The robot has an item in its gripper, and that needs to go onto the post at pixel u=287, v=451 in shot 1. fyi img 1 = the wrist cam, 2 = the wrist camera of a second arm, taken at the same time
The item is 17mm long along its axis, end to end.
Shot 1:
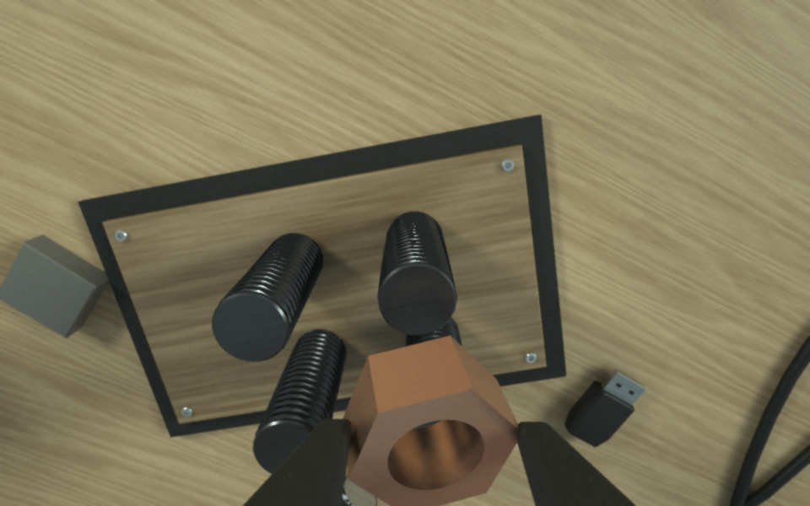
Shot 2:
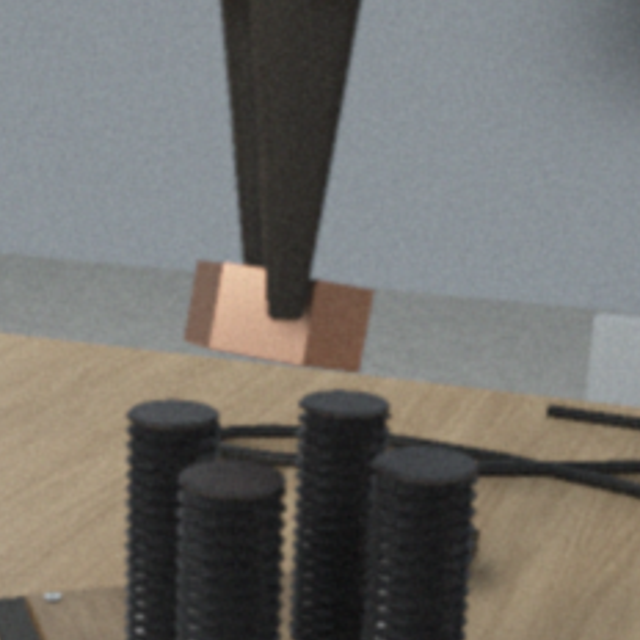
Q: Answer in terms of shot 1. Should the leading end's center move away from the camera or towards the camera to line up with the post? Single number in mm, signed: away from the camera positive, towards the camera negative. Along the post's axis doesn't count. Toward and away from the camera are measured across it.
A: +31
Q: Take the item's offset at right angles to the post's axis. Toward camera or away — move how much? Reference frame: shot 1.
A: 31 mm away from the camera.
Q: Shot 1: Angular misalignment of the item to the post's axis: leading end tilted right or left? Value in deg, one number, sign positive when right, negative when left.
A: -12
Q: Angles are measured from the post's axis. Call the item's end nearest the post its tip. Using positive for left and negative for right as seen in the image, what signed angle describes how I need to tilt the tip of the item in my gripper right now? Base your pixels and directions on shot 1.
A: -12°
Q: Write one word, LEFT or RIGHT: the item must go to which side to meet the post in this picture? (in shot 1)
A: LEFT
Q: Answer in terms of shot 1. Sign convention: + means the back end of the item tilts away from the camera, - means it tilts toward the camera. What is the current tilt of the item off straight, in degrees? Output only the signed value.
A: +8
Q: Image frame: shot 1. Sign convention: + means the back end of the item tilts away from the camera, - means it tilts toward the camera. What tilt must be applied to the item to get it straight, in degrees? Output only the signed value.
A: -8
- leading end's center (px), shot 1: x=420, y=397
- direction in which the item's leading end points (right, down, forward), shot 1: [-0.17, -0.47, 0.87]
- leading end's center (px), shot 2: x=269, y=357
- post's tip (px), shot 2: x=425, y=461
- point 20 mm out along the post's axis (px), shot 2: x=433, y=357
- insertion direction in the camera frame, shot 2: [-0.01, 0.95, 0.31]
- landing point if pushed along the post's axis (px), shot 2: x=268, y=409
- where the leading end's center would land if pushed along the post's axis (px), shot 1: x=419, y=371
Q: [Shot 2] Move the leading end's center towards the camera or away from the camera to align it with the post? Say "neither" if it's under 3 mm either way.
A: towards
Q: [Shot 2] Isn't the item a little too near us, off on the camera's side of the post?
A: No
